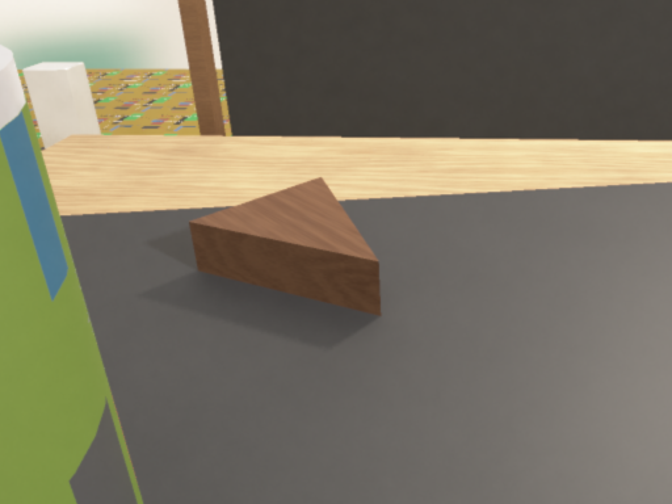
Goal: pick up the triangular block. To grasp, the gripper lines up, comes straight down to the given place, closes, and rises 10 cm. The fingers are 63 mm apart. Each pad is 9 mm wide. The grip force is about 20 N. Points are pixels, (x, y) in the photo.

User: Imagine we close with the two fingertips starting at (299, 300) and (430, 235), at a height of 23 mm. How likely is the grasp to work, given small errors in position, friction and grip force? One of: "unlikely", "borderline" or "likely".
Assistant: borderline
